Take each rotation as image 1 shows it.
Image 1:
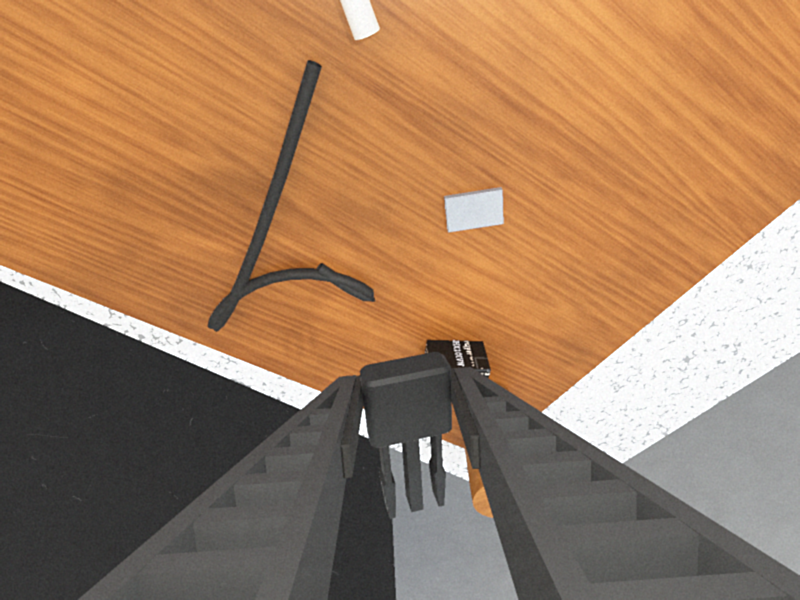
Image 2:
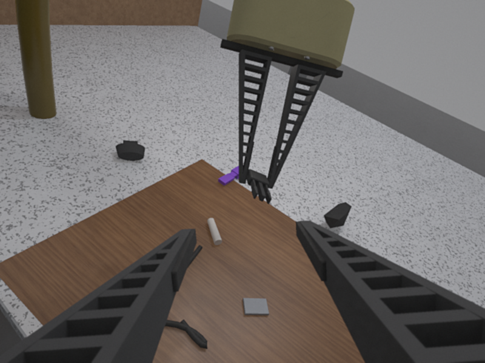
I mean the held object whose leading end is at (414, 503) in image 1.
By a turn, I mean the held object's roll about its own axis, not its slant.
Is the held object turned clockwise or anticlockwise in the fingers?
anticlockwise
